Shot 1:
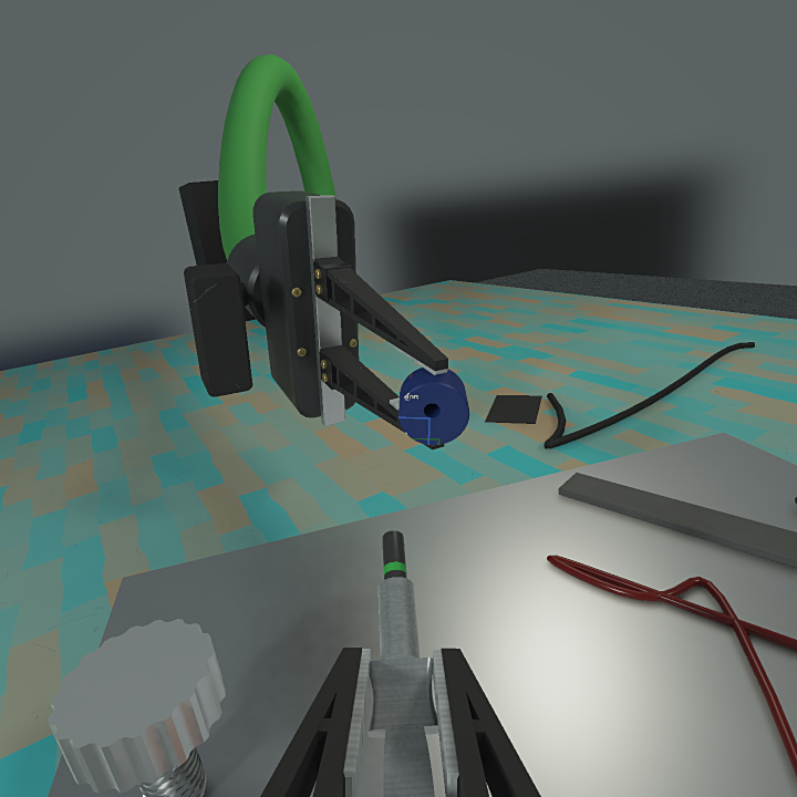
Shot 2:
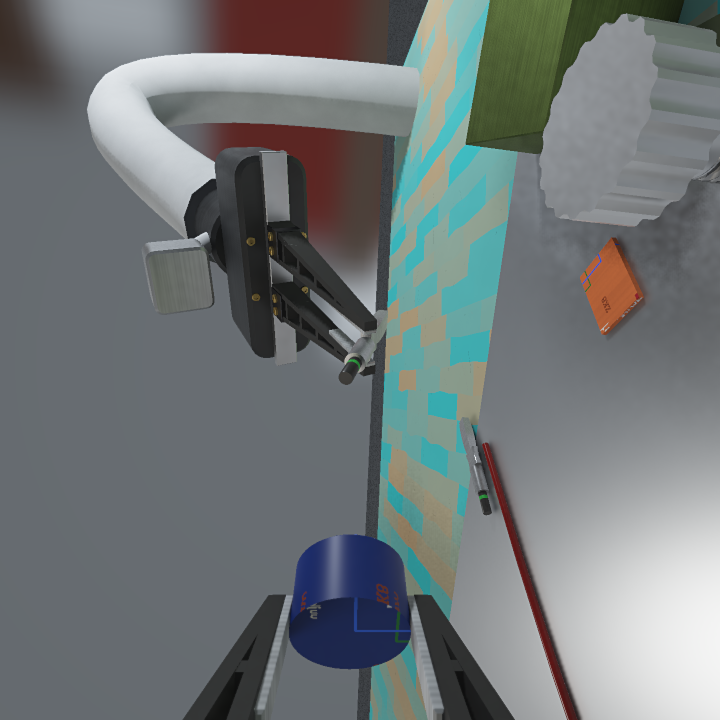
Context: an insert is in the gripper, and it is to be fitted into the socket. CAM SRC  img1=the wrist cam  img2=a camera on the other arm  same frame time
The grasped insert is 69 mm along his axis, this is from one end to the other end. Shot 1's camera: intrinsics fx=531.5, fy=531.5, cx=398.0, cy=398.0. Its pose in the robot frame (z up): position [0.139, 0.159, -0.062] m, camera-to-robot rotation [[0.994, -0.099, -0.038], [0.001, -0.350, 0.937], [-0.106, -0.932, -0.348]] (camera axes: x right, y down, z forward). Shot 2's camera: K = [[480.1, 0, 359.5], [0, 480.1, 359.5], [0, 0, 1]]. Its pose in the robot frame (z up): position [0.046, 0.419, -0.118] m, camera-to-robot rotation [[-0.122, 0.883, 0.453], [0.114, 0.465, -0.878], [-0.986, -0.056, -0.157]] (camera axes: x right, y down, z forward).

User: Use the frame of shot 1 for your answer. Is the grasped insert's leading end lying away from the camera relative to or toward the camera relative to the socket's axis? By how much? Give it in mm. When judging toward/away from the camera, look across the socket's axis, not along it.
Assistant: toward, 0.5 mm
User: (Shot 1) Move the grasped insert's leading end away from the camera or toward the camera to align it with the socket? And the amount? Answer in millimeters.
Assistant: away, 0.5 mm
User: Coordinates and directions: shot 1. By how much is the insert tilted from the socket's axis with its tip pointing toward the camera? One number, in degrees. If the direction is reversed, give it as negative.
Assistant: 15
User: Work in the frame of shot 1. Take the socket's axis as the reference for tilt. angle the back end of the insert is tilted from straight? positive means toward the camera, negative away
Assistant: -15°
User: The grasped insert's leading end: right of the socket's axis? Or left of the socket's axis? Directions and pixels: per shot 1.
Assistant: left
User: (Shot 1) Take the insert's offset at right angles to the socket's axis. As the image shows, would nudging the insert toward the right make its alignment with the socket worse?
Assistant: No
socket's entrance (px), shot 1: (432, 410)
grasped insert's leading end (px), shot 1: (392, 536)
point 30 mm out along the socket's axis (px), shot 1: (434, 455)
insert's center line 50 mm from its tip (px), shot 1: (407, 774)
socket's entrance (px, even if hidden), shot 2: (342, 568)
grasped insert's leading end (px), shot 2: (345, 378)
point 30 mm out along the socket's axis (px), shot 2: (344, 480)
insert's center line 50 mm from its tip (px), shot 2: (375, 330)
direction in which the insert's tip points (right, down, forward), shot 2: [-0.24, 0.40, -0.89]
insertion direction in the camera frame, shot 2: [0.01, 0.49, -0.87]
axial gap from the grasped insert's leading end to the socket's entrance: 68.7 mm
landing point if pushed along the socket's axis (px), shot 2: (340, 535)
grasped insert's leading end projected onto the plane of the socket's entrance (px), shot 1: (400, 409)
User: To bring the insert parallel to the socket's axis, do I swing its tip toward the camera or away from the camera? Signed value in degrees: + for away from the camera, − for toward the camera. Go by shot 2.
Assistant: 5
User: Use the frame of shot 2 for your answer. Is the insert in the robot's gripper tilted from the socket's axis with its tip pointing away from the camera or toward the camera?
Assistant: toward
